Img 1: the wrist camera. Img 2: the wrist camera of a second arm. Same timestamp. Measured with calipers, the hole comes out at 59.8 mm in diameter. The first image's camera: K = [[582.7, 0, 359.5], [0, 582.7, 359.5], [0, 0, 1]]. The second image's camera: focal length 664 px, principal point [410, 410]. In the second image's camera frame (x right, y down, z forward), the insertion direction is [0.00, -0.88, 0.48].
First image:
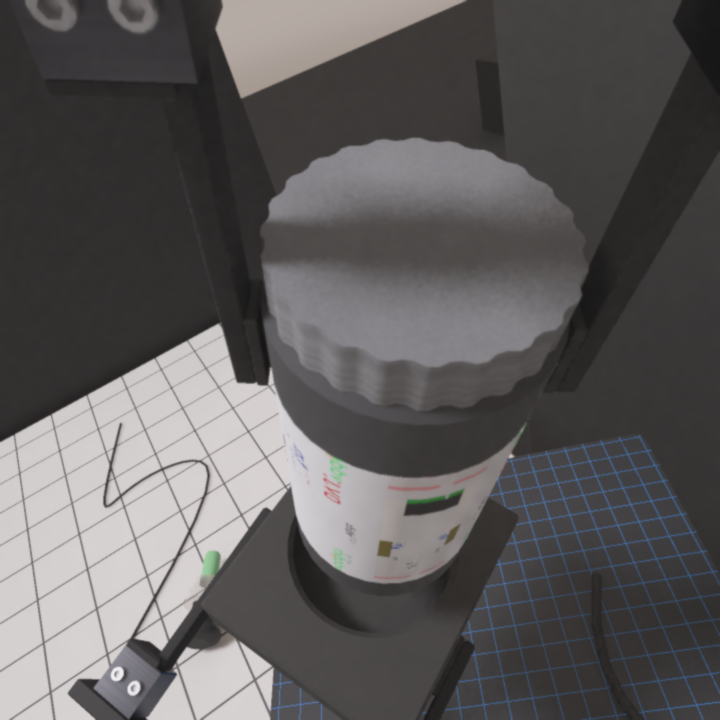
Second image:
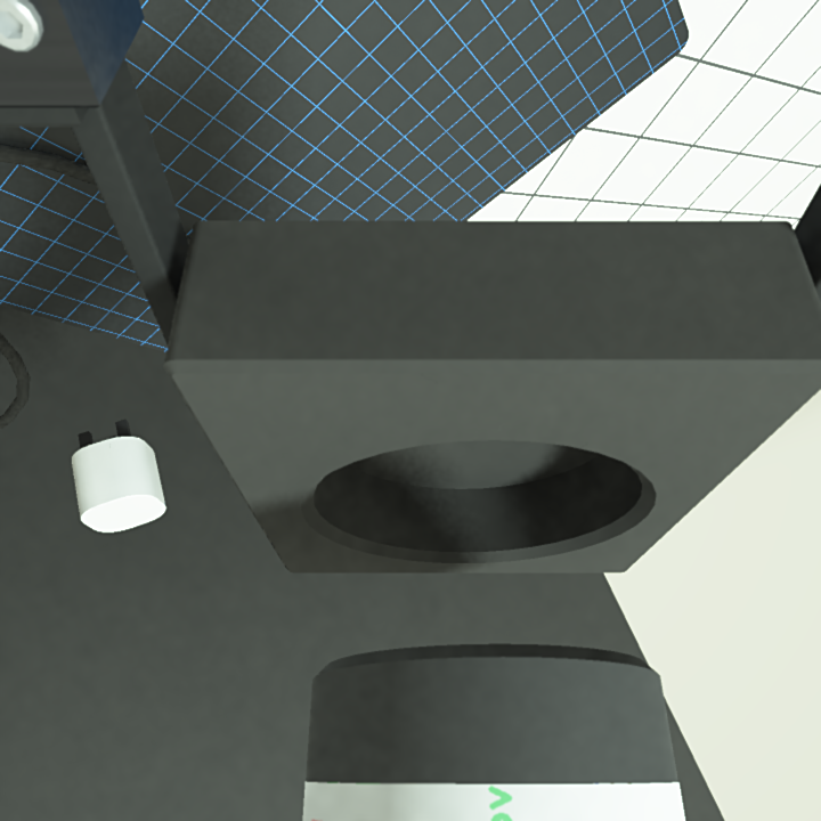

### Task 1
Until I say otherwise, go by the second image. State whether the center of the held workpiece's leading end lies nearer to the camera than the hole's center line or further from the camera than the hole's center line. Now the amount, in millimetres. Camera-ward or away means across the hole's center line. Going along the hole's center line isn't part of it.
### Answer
further, 4 mm
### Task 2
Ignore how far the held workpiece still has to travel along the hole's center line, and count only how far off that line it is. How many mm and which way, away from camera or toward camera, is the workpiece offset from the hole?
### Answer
4 mm away from the camera.
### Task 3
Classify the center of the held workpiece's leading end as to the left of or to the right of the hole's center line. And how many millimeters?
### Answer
0 mm
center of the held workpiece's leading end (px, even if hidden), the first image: [382, 509]
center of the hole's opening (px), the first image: [373, 544]
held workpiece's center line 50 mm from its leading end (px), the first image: [392, 439]
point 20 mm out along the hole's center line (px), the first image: [375, 525]
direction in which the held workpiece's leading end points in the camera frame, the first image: [-0.03, 0.58, 0.81]
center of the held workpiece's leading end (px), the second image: [482, 670]
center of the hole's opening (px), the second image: [475, 515]
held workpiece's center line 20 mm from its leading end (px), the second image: [488, 806]
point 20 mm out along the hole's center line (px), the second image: [480, 627]
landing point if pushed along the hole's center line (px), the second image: [474, 523]
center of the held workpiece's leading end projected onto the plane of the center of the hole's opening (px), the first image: [378, 535]
